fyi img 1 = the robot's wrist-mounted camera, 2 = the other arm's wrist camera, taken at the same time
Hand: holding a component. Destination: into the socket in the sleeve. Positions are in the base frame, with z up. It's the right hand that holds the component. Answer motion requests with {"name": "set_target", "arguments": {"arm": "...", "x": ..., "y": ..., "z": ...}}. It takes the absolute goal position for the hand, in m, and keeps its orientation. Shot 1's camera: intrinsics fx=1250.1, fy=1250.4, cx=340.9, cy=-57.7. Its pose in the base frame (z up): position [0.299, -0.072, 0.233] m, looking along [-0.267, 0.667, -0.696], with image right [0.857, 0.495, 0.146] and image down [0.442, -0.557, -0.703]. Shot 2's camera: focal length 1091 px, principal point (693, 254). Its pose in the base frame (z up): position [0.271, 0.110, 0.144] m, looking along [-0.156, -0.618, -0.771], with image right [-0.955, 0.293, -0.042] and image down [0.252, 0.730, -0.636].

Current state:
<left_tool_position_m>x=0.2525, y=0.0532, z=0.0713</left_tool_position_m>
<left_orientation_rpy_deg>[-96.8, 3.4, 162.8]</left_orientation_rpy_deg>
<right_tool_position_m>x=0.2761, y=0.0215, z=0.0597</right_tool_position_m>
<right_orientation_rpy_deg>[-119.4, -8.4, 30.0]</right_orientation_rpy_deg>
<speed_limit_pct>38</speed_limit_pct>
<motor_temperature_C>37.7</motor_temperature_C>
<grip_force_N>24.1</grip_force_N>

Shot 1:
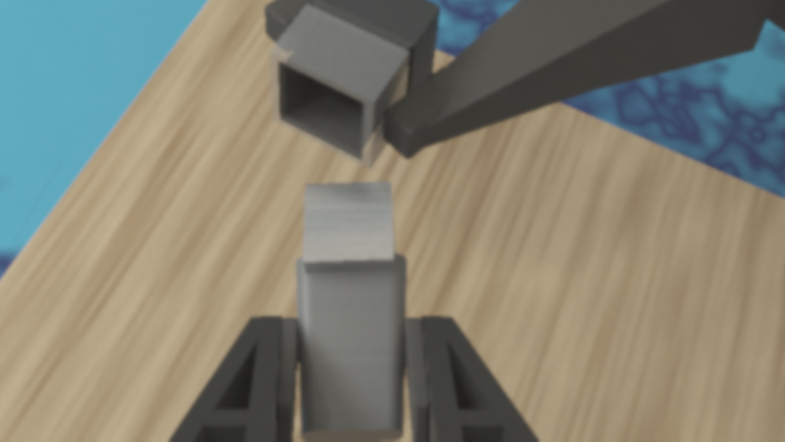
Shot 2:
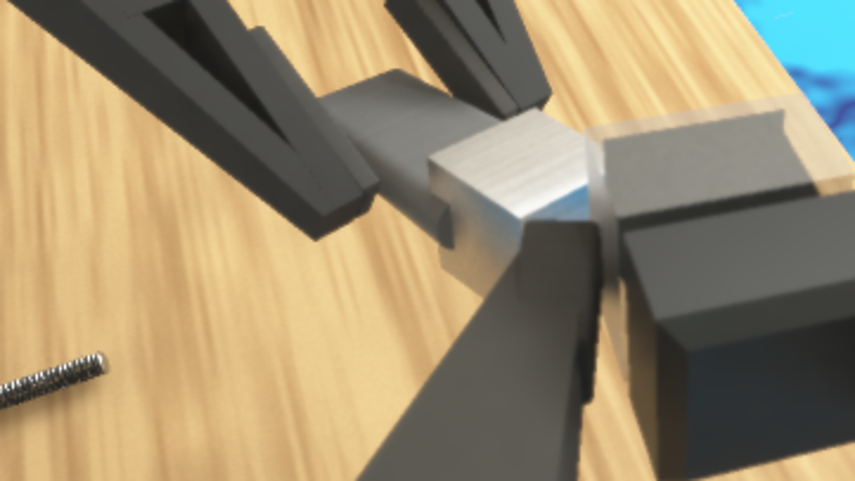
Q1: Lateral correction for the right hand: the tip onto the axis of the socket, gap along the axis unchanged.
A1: {"name": "set_target", "arguments": {"arm": "right", "x": 0.2653, "y": 0.0207, "z": 0.0683}}

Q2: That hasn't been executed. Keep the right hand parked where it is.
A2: {"name": "set_target", "arguments": {"arm": "right", "x": 0.2761, "y": 0.0215, "z": 0.0597}}

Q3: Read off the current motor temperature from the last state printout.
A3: 37.7 C
